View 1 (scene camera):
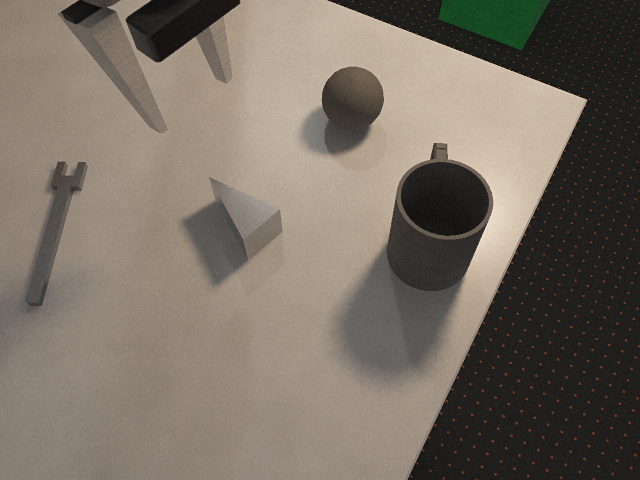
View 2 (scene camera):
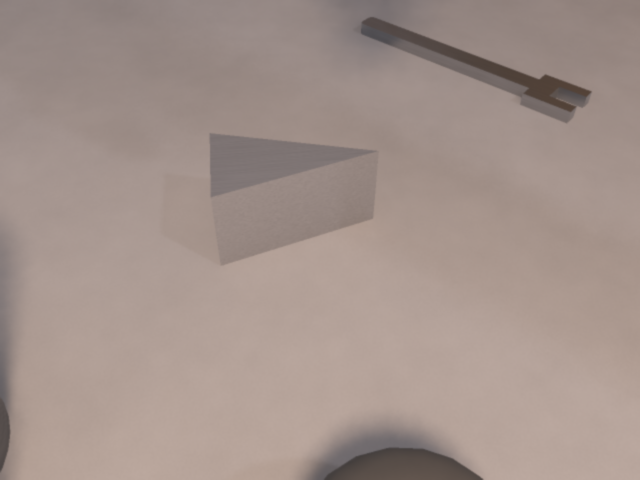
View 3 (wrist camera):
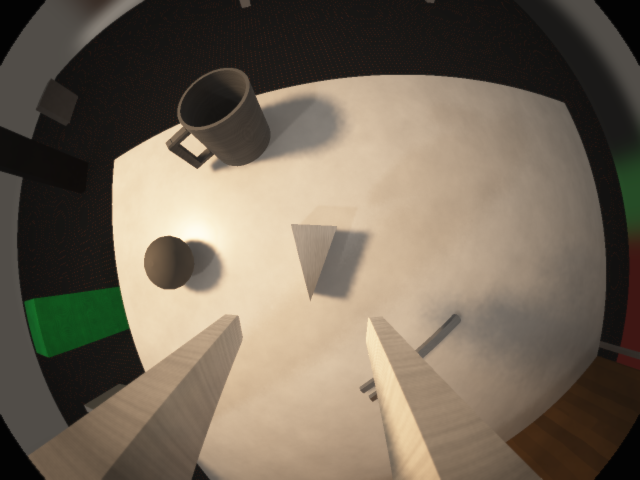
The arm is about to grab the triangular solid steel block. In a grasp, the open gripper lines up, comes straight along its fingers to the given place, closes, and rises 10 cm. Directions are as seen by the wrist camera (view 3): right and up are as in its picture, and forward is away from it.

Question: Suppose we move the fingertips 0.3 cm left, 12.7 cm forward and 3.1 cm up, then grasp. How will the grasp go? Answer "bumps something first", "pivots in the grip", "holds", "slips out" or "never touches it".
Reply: holds

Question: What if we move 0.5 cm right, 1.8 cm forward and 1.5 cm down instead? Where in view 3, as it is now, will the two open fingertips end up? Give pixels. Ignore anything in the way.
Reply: [261, 339] and [368, 339]

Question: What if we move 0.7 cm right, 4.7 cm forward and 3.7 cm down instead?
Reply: [275, 350] and [360, 350]

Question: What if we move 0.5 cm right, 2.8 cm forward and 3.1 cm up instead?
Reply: [262, 261] and [368, 261]

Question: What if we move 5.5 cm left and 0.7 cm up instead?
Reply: [155, 303] and [251, 315]

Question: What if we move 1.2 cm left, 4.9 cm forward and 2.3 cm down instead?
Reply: [250, 329] and [335, 332]

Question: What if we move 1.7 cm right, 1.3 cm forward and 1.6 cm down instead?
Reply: [280, 346] and [390, 344]

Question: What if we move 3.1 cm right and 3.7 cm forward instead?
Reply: [306, 307] and [400, 304]

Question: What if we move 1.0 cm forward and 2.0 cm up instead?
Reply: [244, 283] and [364, 284]
